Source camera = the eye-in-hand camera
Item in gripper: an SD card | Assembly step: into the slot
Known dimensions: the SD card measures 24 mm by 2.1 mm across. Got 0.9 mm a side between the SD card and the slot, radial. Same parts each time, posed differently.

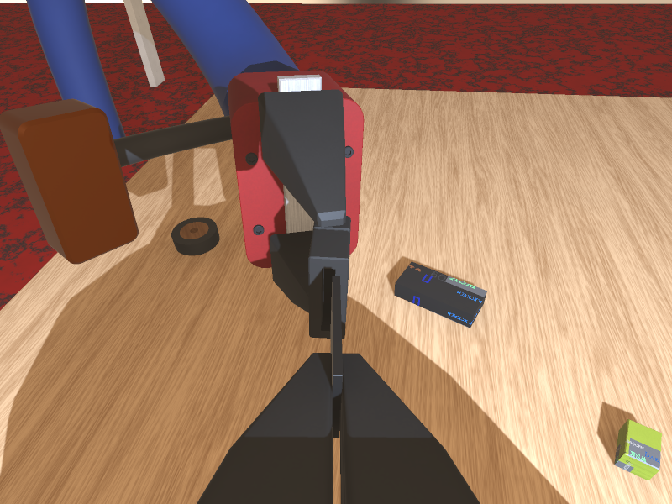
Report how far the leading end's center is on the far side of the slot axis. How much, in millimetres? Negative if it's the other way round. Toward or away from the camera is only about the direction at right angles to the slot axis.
-5.4
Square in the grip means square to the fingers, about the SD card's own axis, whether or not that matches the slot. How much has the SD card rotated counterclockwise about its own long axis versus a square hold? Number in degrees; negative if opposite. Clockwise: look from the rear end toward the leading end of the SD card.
0
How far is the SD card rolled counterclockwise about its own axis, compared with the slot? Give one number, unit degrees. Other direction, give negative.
0
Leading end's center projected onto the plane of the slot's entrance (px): x=336, y=289

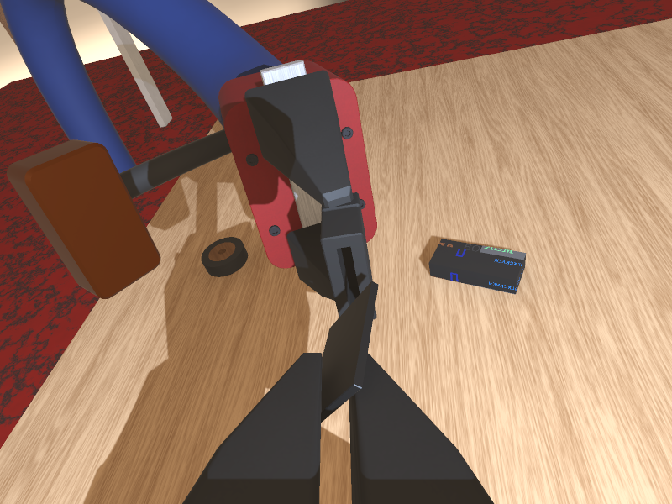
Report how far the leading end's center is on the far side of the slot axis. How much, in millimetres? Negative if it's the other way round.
2.2
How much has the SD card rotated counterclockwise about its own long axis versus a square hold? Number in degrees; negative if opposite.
-27
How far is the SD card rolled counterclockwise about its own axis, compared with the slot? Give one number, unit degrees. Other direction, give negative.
-39
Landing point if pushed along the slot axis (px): x=351, y=288

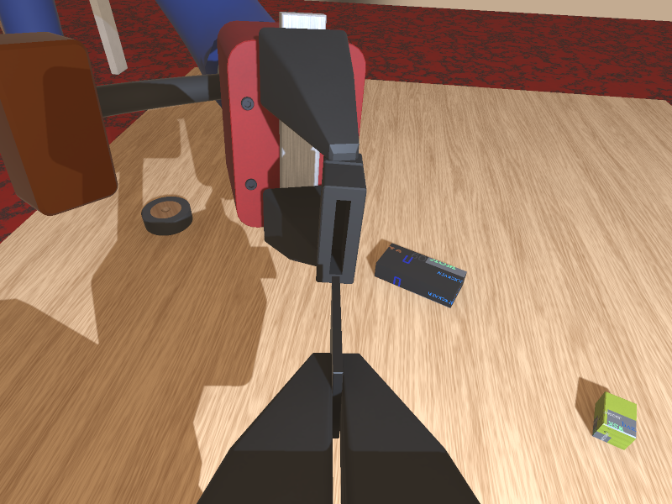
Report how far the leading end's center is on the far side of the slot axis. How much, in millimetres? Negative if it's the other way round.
14.9
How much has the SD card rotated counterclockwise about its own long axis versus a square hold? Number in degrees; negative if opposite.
0
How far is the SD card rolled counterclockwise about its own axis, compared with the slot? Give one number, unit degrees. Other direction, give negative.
3
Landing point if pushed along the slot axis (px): x=334, y=279

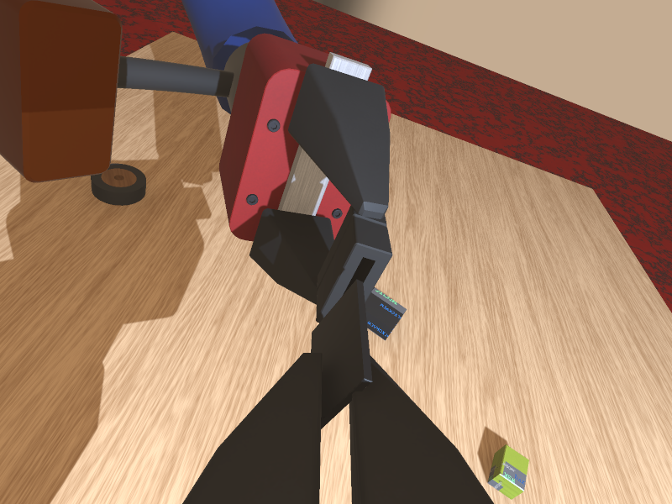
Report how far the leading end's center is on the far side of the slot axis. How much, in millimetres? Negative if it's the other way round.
-2.0
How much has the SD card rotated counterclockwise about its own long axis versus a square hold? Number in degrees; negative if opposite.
-30
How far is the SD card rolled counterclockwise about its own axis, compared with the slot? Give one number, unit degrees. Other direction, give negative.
-11
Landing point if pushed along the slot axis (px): x=335, y=286

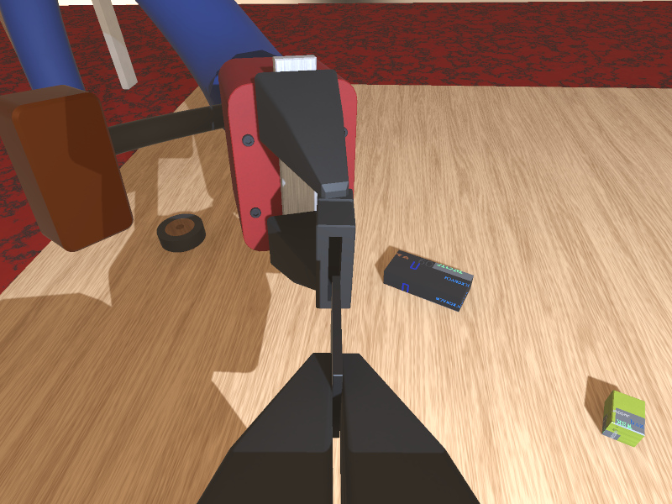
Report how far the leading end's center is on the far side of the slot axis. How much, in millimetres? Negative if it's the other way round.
0.0
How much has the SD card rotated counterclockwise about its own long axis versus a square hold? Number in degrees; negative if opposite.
0
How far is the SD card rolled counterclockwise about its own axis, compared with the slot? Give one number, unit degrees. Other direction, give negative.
0
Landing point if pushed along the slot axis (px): x=334, y=270

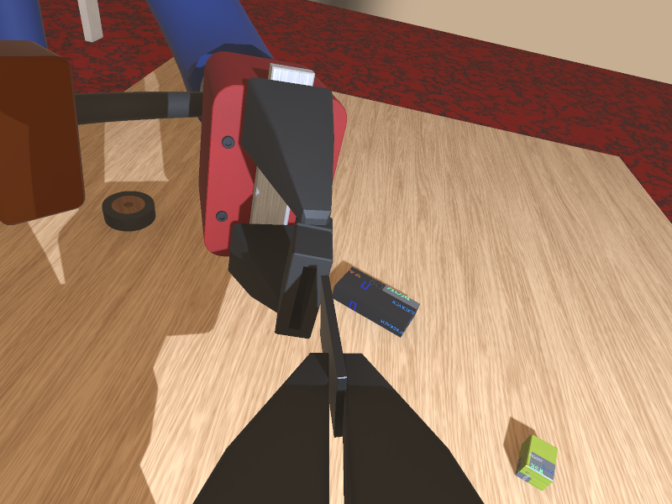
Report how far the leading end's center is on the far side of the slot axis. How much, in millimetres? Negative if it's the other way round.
-5.0
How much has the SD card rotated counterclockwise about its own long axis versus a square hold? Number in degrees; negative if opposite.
0
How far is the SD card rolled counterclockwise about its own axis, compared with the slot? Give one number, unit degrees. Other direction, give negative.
12
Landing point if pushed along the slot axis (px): x=324, y=288

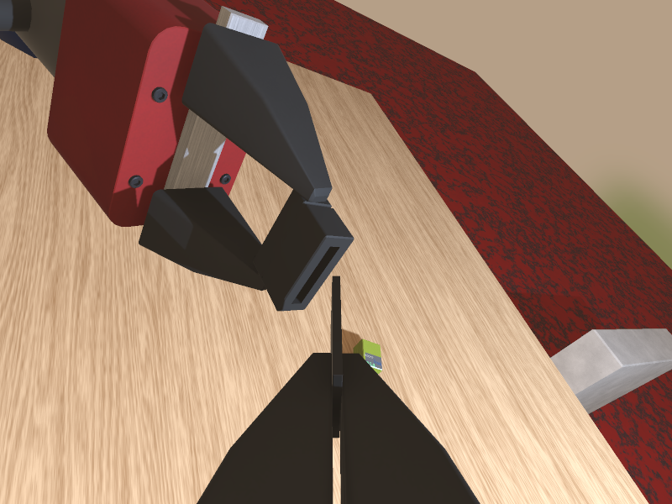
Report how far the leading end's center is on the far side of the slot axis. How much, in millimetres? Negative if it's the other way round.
-4.9
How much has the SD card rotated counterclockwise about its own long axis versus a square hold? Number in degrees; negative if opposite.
0
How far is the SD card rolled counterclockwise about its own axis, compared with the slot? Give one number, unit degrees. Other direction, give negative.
28
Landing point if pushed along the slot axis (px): x=311, y=268

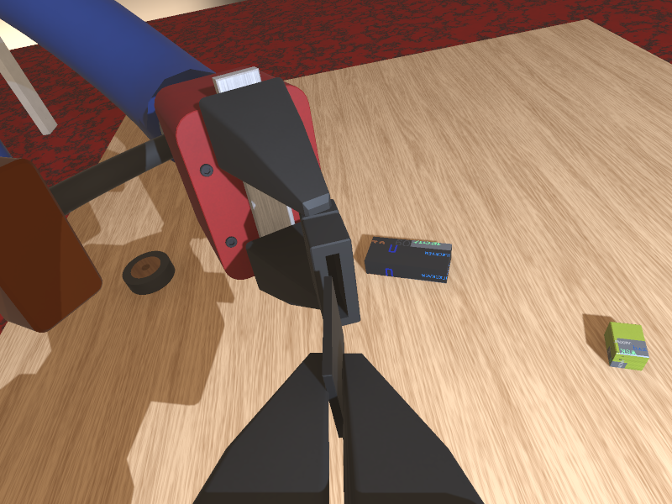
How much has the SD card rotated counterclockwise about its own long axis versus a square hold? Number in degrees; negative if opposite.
10
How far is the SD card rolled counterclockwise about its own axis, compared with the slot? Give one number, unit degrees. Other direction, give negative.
2
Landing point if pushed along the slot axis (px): x=329, y=291
